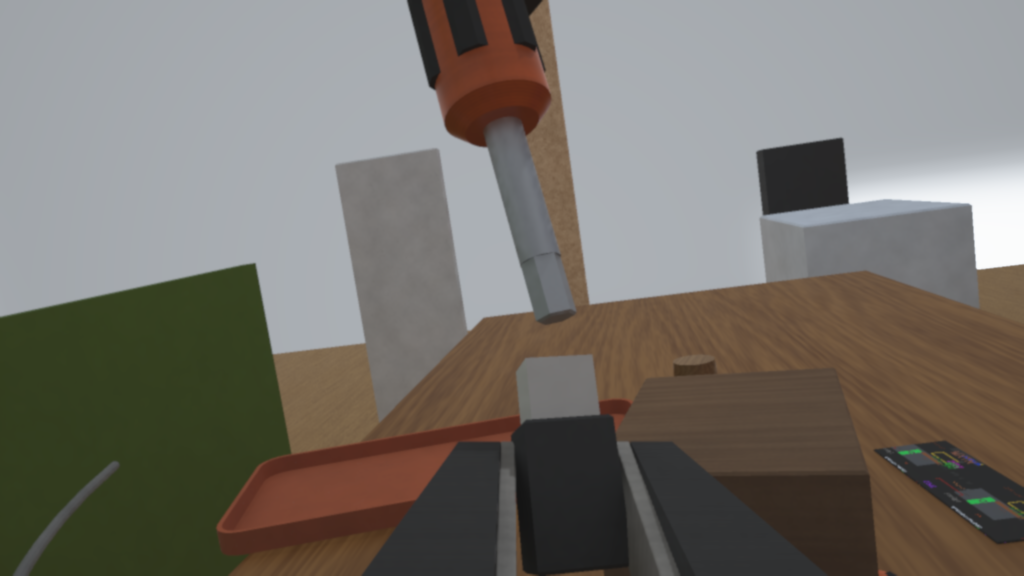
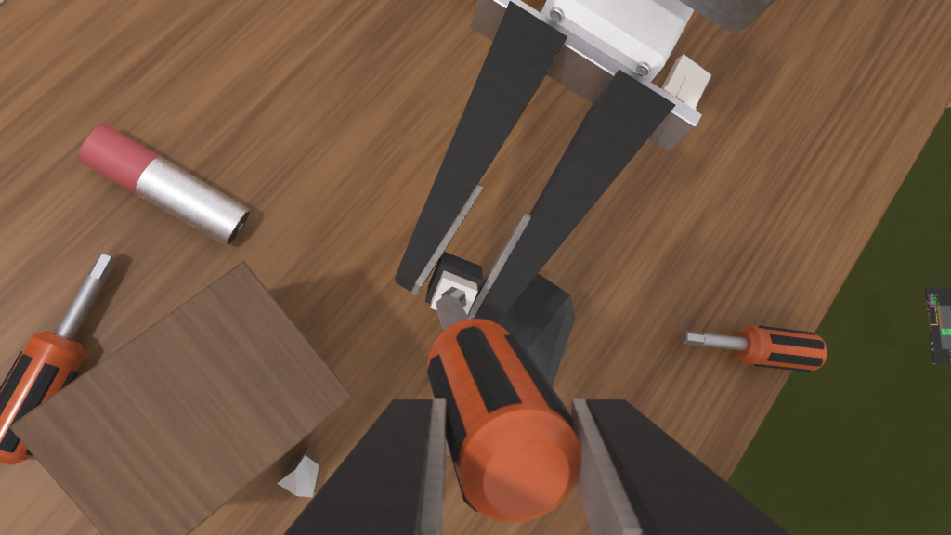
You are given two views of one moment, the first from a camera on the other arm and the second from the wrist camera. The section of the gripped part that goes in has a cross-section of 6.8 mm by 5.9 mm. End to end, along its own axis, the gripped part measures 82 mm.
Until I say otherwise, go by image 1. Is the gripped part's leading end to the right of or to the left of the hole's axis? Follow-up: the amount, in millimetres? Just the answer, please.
1.4 mm right
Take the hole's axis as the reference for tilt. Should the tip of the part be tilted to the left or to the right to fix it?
The tip should be tilted to the left.
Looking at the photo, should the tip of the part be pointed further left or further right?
It should be pointed further left.
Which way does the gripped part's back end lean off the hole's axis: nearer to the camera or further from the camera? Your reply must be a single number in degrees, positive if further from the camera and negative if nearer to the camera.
-3
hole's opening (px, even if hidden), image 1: (552, 363)
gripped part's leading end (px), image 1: (557, 318)
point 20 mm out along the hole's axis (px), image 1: (539, 244)
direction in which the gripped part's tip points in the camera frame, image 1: [0.25, 0.93, -0.28]
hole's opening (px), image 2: (454, 299)
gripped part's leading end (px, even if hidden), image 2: (447, 305)
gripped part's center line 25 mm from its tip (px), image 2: (463, 339)
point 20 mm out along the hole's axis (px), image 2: (453, 320)
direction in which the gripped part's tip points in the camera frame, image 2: [-0.18, -0.25, 0.95]
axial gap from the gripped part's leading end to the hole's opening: 7.3 mm
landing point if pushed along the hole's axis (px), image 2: (448, 298)
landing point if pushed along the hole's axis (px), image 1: (562, 363)
